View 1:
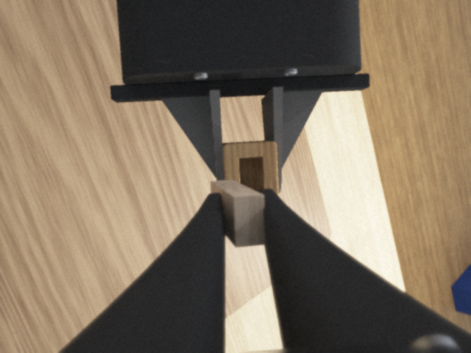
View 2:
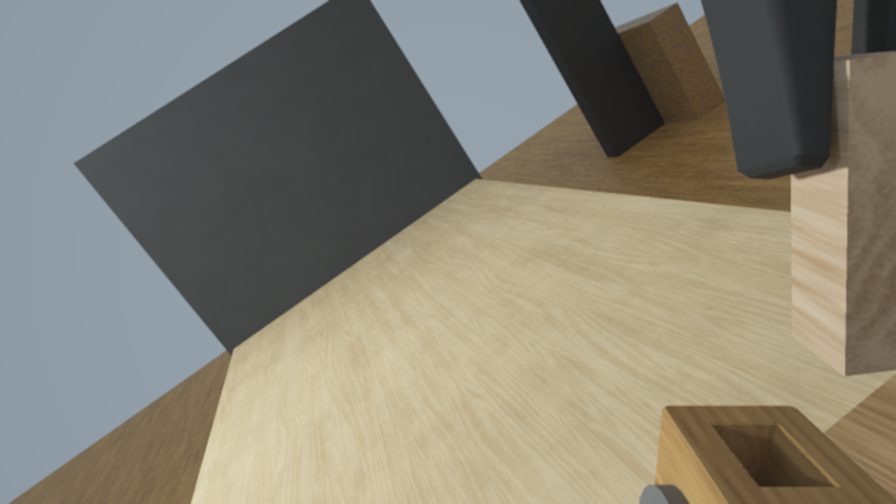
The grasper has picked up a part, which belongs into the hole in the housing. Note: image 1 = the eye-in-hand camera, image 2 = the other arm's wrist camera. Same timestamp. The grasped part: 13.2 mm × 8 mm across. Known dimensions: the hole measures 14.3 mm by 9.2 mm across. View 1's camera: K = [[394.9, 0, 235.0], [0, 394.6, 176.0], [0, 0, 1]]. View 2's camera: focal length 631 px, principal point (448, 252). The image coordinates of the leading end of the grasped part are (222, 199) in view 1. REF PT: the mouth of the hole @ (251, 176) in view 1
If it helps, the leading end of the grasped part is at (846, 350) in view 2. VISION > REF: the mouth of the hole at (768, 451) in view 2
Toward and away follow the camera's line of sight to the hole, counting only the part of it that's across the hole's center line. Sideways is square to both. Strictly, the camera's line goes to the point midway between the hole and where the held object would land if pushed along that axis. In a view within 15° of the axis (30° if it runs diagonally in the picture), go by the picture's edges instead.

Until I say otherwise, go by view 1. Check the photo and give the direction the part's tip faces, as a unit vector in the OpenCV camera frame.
[-0.22, -0.09, 0.97]
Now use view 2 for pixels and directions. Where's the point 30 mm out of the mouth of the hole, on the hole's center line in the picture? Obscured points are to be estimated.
(801, 227)
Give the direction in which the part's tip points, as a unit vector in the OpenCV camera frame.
[0.15, 0.96, 0.25]
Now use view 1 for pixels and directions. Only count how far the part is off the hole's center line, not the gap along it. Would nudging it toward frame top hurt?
No
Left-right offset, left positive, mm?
12 mm
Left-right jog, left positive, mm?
-12 mm
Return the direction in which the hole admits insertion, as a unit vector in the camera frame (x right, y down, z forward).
[-0.07, -0.10, 0.99]
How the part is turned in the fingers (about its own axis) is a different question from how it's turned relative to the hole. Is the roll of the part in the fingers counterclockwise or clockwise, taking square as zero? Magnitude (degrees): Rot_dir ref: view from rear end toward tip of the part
Clockwise, 3°
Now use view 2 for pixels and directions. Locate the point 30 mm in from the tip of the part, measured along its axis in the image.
(850, 128)
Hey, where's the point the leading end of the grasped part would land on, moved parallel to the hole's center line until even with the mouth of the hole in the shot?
(833, 427)
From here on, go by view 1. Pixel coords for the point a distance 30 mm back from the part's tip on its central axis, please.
(242, 215)
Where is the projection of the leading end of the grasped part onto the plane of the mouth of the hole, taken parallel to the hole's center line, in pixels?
(220, 194)
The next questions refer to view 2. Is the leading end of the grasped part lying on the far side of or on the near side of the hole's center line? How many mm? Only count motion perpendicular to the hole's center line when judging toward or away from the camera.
Far side, 12 mm
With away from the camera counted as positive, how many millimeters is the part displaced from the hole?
12 mm
